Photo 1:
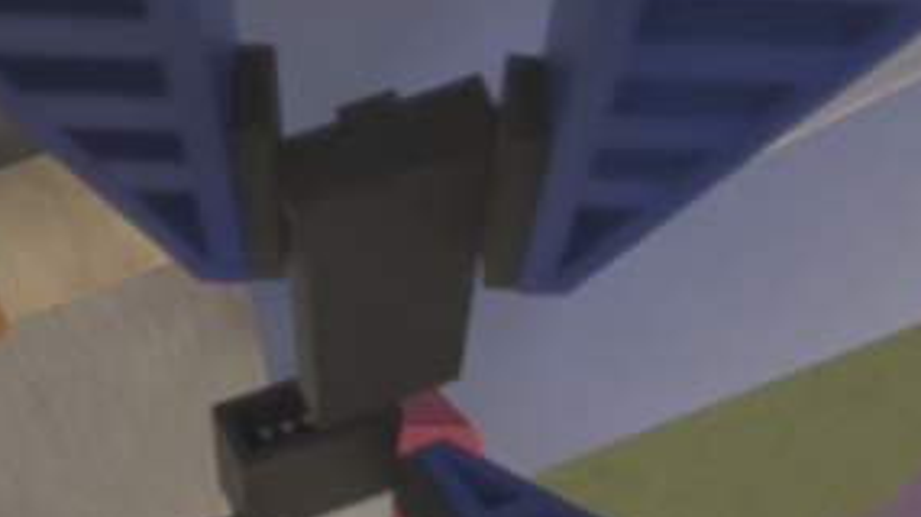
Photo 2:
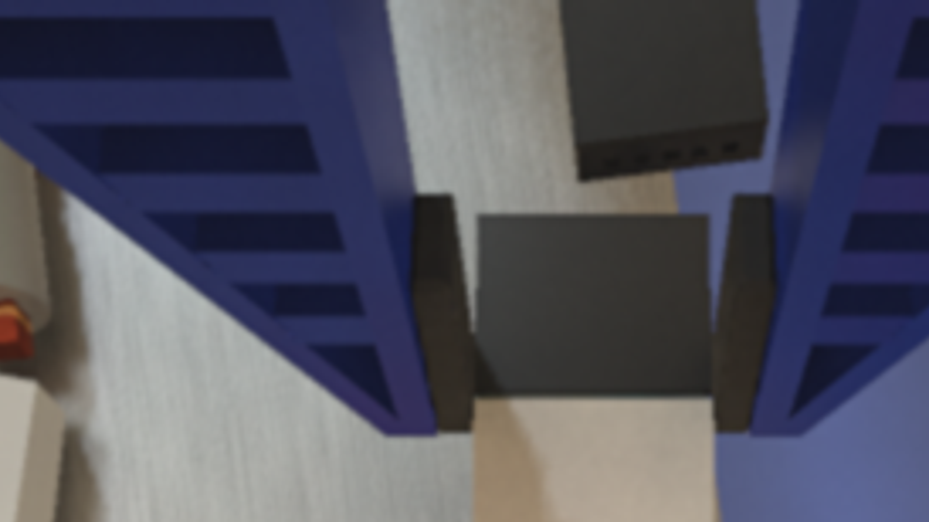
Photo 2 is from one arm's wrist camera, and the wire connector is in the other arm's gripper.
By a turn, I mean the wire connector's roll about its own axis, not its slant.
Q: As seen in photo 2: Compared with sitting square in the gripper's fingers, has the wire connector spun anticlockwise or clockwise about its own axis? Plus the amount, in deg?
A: Clockwise, 24°
